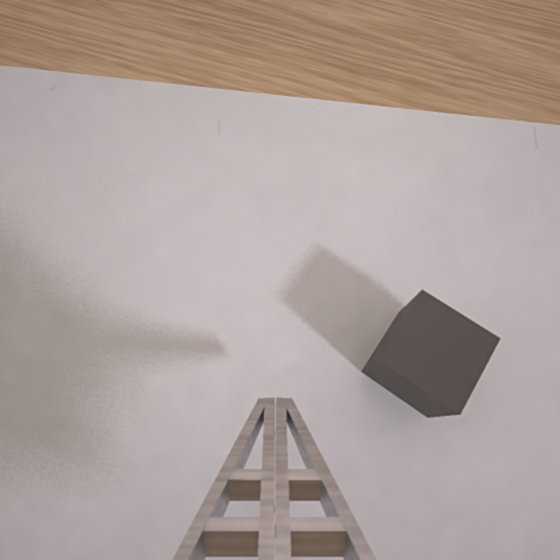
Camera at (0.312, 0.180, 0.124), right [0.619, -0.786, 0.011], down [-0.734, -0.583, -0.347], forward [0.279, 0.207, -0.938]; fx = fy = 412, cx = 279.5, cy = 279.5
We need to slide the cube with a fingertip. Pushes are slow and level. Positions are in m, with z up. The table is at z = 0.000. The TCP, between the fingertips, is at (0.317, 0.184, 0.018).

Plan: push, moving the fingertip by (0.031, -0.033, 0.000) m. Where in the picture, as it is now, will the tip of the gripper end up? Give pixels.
(453, 390)

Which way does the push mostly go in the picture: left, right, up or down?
right

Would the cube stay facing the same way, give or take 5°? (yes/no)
no
